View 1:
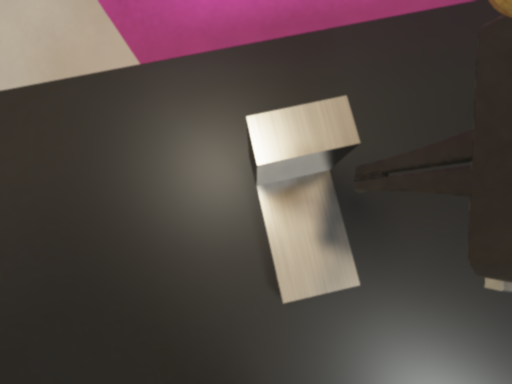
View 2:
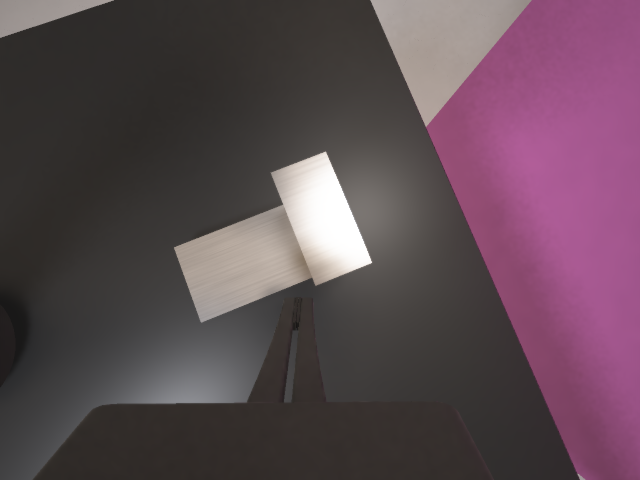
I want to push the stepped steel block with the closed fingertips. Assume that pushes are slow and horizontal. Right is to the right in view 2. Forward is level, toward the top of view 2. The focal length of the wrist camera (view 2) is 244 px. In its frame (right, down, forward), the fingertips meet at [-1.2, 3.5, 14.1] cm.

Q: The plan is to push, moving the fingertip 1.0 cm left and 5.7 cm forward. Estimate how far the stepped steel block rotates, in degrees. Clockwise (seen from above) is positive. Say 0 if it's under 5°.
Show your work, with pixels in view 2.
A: The push goes from [298, 300] to [283, 204].
In view 2, it goes mostly up.
The center of mass is at [290, 241].
The push's line passes through the center of mass.
Pushing up, through the center of mass, slides it with almost no turn.
Answer: 0
